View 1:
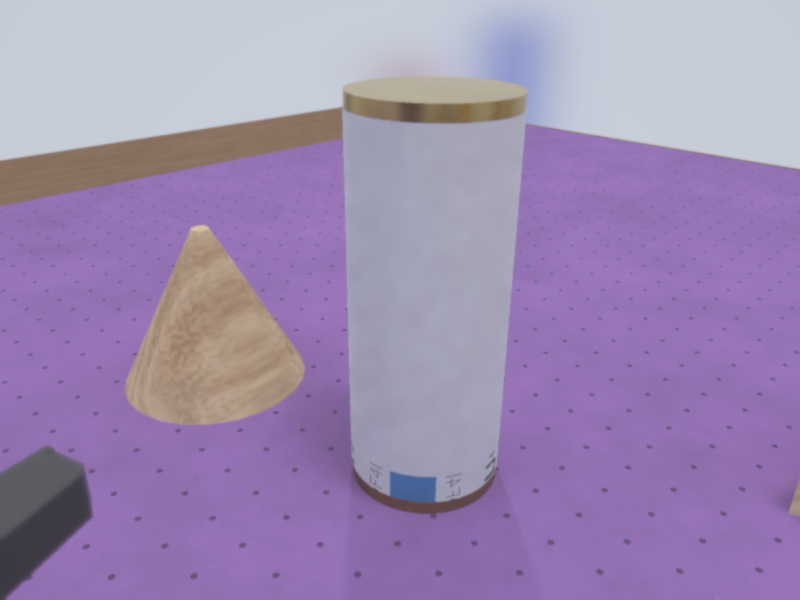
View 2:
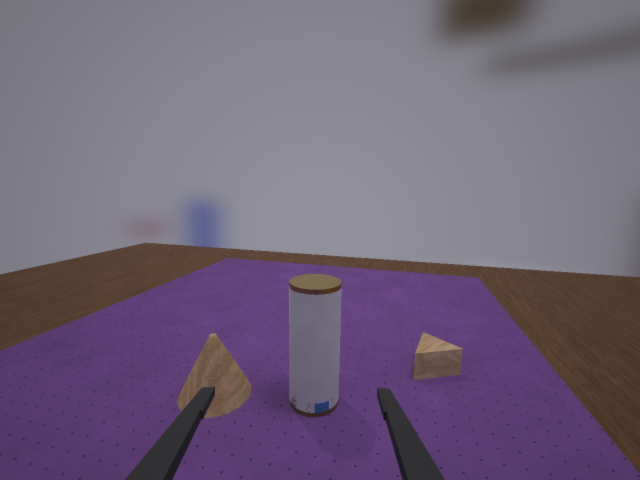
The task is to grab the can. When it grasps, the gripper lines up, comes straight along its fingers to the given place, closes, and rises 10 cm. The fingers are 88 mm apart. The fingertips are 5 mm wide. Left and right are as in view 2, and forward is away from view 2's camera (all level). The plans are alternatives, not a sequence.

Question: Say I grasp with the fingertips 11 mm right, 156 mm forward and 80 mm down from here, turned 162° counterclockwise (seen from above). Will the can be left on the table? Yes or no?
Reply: No

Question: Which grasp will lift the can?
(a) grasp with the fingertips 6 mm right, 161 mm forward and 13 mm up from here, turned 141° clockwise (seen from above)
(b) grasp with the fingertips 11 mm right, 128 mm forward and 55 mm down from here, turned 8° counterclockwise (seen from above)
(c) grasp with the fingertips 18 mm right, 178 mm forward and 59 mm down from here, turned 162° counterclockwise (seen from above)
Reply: (a)

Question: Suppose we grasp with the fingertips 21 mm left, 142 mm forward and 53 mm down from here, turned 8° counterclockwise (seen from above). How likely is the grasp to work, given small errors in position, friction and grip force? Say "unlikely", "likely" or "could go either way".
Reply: unlikely

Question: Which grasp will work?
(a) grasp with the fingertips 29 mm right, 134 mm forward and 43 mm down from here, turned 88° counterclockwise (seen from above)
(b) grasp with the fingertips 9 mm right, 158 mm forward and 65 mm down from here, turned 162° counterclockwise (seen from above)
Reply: (b)

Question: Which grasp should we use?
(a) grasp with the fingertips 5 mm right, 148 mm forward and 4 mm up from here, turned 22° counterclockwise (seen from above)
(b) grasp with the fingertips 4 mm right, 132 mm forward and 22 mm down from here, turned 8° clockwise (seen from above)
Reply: (a)

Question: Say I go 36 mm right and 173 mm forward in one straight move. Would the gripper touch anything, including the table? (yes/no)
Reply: yes

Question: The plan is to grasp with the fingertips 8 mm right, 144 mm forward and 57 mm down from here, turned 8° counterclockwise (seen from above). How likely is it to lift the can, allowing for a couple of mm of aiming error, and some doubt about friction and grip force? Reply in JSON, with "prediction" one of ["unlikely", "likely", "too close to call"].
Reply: {"prediction": "too close to call"}

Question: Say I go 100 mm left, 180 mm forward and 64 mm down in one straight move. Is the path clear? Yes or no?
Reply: Yes
